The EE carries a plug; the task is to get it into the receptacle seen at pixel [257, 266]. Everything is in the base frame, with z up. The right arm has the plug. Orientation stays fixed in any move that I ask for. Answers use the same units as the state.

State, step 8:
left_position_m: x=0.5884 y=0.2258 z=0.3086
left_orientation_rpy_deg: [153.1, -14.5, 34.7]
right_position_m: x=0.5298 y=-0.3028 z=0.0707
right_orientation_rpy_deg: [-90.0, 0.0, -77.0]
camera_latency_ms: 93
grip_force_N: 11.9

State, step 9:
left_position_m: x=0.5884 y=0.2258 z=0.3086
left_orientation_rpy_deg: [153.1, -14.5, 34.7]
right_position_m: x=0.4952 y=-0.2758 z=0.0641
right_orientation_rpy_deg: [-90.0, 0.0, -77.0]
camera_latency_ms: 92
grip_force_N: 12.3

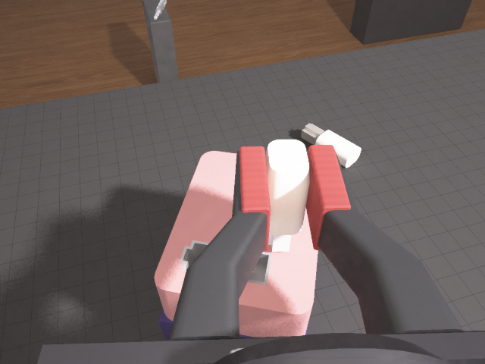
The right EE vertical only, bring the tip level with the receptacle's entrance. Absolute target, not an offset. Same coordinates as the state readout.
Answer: x=0.4952 y=-0.2758 z=0.0621
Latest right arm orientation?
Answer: [-90.0, 0.0, -77.0]
